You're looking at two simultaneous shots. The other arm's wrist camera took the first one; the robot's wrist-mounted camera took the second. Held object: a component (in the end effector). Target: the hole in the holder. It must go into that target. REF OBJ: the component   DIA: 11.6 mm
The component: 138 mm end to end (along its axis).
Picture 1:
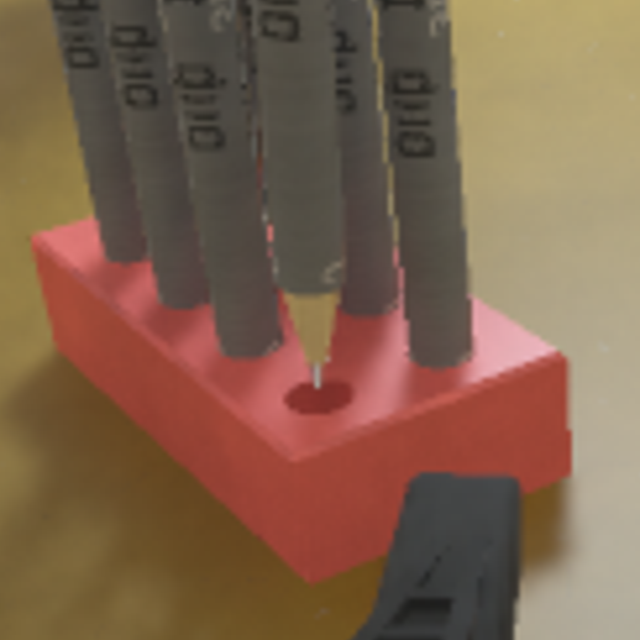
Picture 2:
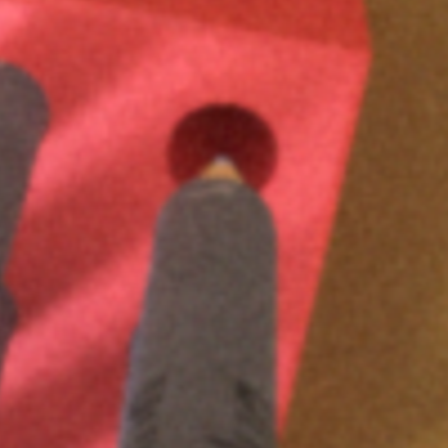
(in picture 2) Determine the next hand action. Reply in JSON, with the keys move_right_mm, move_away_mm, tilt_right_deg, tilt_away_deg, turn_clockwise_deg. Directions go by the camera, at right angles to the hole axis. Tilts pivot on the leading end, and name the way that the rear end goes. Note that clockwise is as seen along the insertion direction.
{"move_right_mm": 0.0, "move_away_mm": 0.0, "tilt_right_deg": 1, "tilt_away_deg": 5, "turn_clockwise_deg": 0}
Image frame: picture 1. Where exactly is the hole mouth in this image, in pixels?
[319, 396]
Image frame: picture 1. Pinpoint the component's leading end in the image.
[318, 385]
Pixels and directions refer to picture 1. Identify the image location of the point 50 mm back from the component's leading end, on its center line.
[298, 102]
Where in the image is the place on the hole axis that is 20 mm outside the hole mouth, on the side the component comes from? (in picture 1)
[304, 289]
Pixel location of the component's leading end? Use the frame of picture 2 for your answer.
[221, 163]
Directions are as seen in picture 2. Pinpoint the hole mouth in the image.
[222, 154]
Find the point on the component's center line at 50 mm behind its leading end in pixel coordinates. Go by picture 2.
[204, 370]
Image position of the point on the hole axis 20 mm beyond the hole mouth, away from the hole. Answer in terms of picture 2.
[217, 239]
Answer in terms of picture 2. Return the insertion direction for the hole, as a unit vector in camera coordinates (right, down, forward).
[0.00, -0.37, 0.93]
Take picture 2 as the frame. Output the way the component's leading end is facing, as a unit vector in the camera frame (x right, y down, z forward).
[0.00, -0.29, 0.96]
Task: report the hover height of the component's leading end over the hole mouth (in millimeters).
2.1 mm
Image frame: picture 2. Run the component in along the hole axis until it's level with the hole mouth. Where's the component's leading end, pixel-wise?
[222, 155]
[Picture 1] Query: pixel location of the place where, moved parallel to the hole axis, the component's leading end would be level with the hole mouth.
[319, 396]
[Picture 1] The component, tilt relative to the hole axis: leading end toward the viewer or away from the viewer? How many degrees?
Away, 4 degrees
